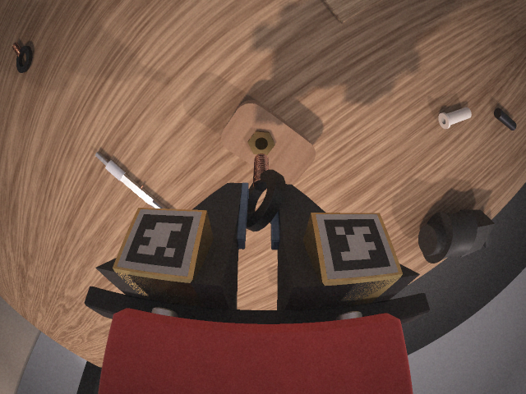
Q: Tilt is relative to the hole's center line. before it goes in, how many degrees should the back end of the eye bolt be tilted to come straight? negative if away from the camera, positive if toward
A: +14°
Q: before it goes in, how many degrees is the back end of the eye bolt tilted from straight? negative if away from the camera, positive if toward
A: -14°
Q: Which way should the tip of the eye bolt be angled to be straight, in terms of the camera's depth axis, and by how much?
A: Away from the camera, 14°
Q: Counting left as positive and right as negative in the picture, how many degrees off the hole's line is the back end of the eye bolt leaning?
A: 3°
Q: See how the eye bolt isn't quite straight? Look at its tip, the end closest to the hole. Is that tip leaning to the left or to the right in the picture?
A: Right
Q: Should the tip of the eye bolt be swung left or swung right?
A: It should be swung left.
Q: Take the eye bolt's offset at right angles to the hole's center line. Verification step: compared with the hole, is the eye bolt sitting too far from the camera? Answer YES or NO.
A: YES
